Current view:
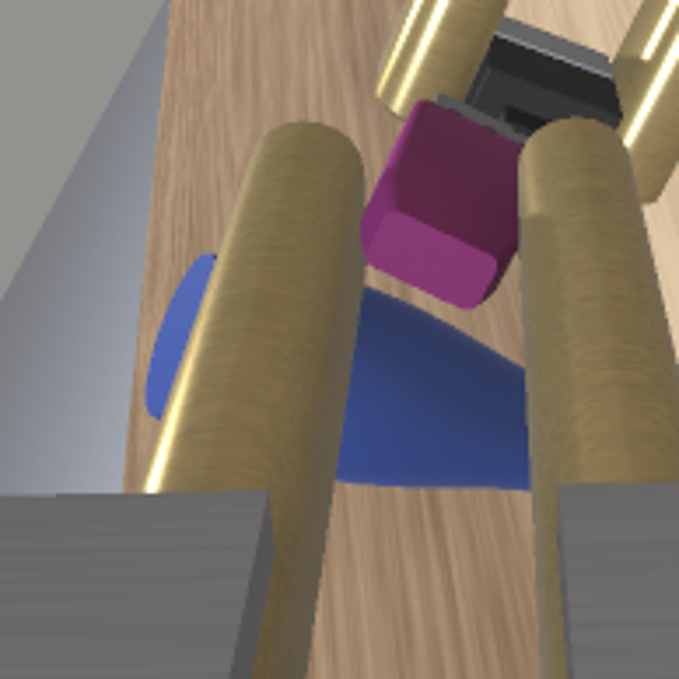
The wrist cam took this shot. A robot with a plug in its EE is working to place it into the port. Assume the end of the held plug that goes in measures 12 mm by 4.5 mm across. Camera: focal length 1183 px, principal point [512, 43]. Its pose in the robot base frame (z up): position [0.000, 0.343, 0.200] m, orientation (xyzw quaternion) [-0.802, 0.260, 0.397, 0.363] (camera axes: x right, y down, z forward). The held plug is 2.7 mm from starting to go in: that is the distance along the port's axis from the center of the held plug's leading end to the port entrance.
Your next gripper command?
Tilt the plug's rear end 4° to the right and 9° further from the camera, pivoting on its tip. Twist it 3° anticlockwise, as seen from its rear end. Shift the plug 0.0099 m to the right and 0.0038 m further from the camera. Then slide it straight in.
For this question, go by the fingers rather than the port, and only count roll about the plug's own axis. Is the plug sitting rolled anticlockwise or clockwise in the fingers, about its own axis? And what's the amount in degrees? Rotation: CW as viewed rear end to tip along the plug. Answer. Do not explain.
Clockwise, 27°
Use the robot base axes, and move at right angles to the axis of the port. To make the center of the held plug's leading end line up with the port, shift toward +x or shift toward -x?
+x
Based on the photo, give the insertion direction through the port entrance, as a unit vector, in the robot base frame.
[-0.14, 0.97, -0.21]
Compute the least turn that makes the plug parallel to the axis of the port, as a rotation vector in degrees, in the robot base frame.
[9, 0, -5]
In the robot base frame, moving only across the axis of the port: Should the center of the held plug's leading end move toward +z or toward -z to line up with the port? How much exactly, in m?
-z, 0.0102 m
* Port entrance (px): [537, 132]
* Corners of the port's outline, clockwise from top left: [505, 104], [582, 132], [568, 160], [492, 132]
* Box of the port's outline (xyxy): [492, 104, 582, 160]
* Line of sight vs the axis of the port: 28°
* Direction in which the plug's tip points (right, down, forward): [0.05, -0.26, 0.96]
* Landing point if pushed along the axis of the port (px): [469, 113]
